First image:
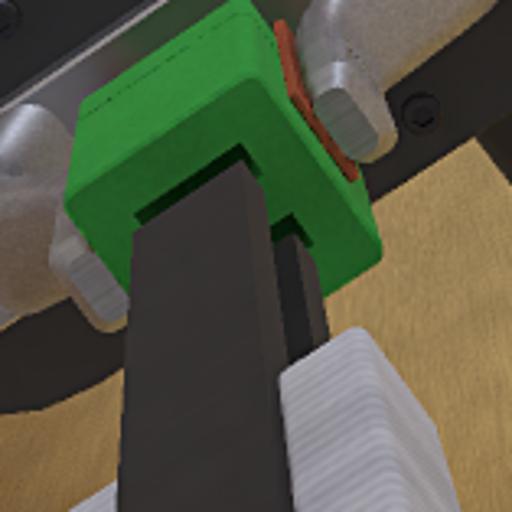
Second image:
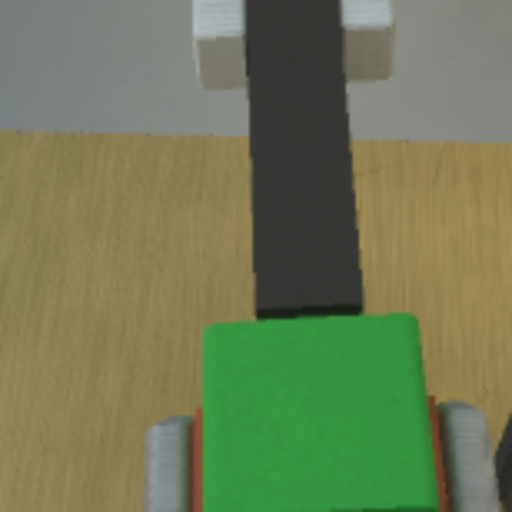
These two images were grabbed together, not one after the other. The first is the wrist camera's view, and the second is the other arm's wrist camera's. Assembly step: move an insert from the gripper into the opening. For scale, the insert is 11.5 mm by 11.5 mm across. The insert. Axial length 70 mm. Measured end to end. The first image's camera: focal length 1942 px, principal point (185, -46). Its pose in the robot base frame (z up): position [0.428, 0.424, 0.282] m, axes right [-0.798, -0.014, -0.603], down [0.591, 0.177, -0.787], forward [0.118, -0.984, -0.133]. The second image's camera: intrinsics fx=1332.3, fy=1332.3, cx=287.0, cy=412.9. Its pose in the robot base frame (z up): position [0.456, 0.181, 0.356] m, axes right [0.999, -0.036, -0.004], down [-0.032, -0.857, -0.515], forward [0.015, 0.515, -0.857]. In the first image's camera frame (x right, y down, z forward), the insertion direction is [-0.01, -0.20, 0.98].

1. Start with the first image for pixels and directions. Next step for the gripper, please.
It's lined up and straight, so guide it straight in.
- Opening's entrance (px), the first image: (224, 229)
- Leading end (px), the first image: (224, 247)
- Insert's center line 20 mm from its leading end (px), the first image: (231, 338)
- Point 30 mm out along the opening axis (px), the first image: (234, 367)
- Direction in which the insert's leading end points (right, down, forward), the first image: [-0.01, -0.20, 0.98]
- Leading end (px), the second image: (311, 338)
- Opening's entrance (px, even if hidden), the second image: (313, 376)
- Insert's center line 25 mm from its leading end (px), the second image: (301, 167)
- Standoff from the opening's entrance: 5 mm
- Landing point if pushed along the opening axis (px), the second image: (313, 376)
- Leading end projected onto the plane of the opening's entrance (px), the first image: (223, 228)
